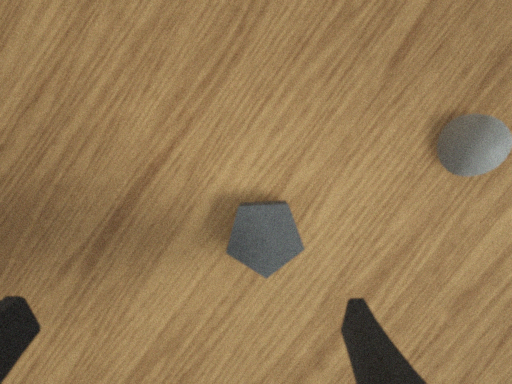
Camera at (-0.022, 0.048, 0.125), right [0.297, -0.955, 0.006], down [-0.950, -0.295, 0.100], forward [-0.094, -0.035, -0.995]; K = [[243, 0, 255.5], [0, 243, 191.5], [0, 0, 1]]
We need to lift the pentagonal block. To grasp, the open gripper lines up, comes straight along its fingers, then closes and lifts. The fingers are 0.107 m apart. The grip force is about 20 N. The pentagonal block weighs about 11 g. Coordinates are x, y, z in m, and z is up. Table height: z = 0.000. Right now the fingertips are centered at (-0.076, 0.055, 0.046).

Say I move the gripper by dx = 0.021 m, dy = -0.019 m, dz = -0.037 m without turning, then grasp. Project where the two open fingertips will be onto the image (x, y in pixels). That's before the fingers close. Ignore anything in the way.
(149, 238) and (367, 240)

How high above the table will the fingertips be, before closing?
0.008 m

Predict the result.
It's held firmly, and lifts cleanly.
